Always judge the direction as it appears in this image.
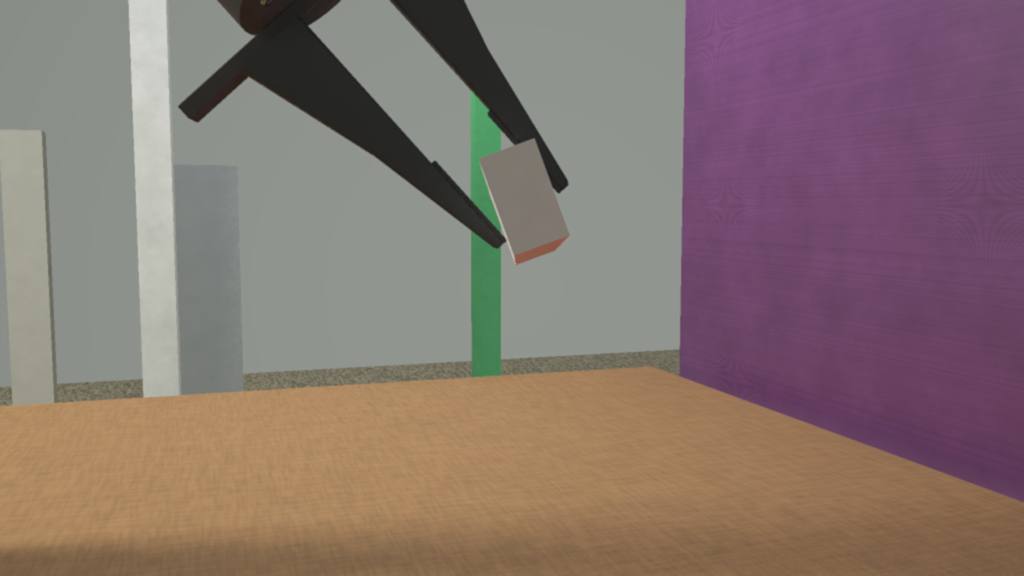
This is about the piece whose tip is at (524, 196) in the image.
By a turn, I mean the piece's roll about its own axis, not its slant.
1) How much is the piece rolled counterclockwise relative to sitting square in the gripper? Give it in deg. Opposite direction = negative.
-22

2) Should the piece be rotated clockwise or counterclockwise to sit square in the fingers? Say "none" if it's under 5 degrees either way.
counterclockwise
